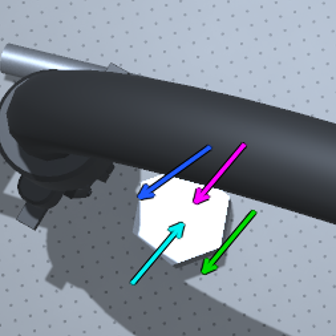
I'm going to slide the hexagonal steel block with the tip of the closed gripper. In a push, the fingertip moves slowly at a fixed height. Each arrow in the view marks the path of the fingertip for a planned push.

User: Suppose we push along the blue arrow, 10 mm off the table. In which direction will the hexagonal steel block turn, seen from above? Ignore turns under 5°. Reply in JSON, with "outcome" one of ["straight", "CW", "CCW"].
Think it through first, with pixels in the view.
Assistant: The push goes from (209, 147) to (140, 196).
In the view, it goes mostly left.
The center of mass is at (183, 217).
The push's line passes above the center of mass.
Pushing left, above the center of mass, turns it counterclockwise.
Answer: {"outcome": "CCW"}
